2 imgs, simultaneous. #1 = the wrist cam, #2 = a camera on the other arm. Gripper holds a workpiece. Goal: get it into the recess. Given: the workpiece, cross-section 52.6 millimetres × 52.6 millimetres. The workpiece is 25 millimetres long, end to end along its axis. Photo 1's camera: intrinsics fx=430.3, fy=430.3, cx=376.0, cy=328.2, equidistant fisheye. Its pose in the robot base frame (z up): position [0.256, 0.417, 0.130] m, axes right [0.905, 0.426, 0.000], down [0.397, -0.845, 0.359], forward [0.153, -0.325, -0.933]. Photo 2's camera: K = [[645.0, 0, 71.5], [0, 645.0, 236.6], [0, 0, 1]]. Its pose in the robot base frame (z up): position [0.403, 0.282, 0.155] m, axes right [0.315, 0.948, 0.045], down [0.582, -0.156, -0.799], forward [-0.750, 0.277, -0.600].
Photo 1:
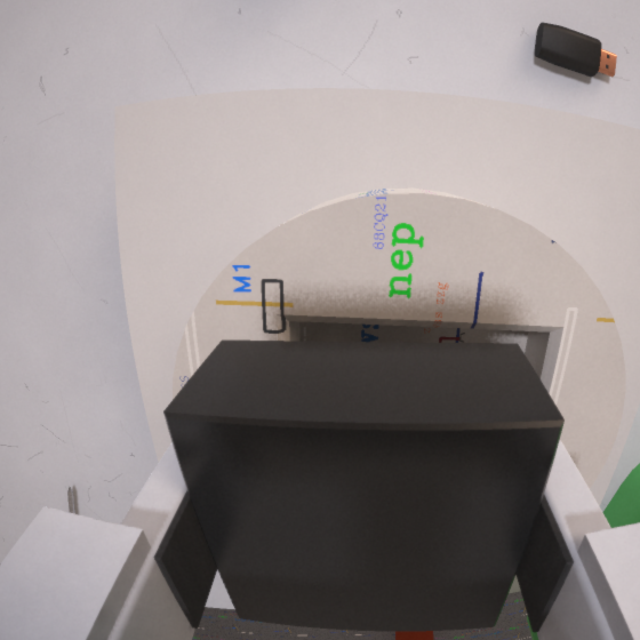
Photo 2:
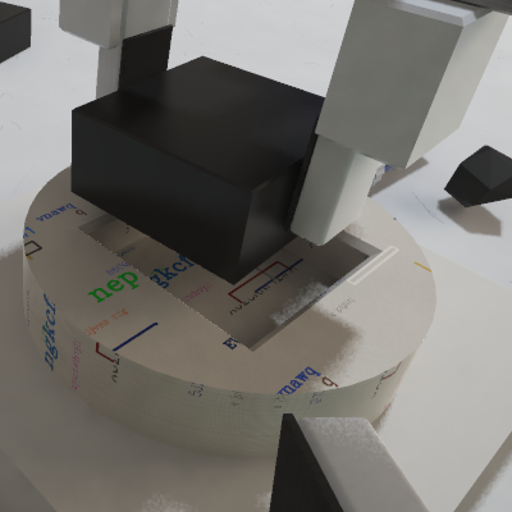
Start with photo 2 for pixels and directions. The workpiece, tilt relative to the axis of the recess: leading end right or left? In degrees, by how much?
right, 2 deg

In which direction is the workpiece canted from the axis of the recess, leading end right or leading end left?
right

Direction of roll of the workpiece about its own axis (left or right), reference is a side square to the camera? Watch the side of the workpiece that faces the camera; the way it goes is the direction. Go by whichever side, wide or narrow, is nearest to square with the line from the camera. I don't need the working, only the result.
left

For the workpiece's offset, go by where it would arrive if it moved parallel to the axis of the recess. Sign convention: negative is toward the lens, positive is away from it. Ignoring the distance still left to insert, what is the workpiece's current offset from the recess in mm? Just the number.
6.4

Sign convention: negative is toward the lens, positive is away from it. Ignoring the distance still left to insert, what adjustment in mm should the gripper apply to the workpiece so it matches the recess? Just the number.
-6.4
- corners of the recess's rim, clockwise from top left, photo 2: (87, 228), (214, 166), (372, 250), (250, 342)
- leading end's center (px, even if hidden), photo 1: (369, 459)

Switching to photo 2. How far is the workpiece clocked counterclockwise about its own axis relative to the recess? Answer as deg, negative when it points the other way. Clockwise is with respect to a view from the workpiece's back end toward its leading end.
3

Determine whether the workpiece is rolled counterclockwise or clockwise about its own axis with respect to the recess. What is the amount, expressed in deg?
counterclockwise, 3 deg
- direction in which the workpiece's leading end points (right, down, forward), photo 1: [0.03, -0.38, 0.92]
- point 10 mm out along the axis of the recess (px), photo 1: (417, 472)
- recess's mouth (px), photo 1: (414, 443)
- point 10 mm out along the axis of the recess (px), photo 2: (236, 208)
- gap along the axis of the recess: 7.9 mm
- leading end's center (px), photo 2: (209, 196)
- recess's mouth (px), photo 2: (229, 239)
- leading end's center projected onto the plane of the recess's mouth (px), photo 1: (369, 437)
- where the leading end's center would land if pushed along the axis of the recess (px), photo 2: (204, 220)
